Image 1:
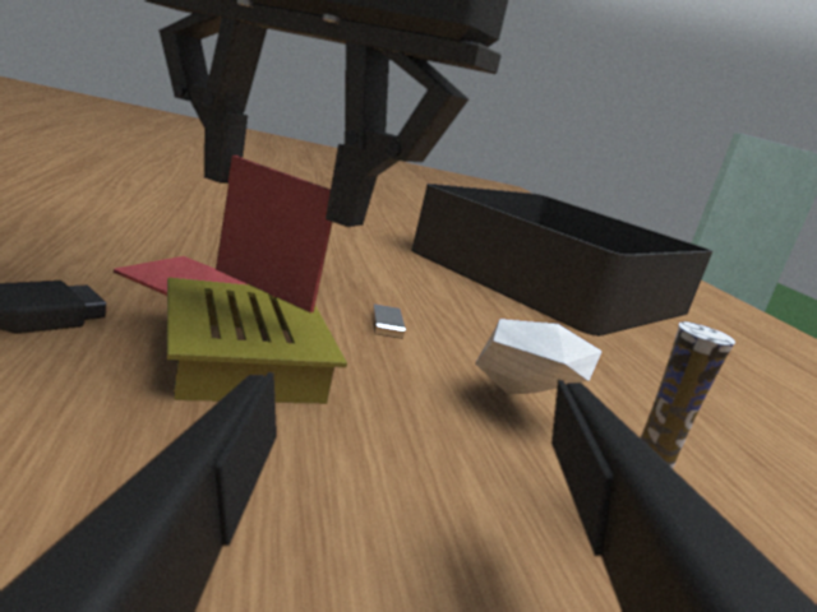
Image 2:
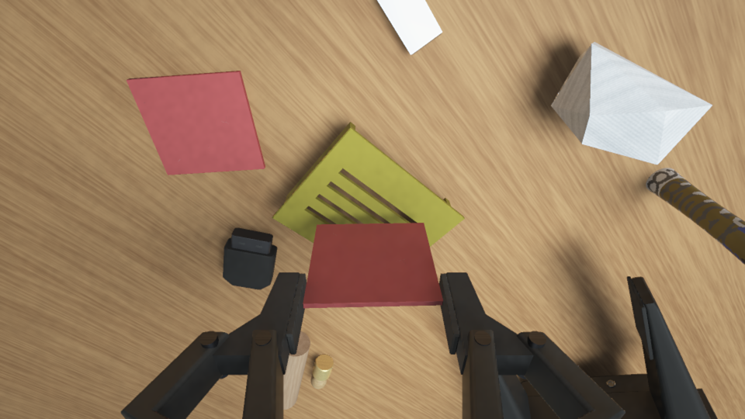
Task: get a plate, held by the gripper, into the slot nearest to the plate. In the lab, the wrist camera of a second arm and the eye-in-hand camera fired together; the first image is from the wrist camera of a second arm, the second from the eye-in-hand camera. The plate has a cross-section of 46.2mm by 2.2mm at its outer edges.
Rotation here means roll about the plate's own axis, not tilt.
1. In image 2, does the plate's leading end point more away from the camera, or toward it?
Away
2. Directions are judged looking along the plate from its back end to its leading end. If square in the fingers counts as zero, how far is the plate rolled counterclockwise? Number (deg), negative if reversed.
0
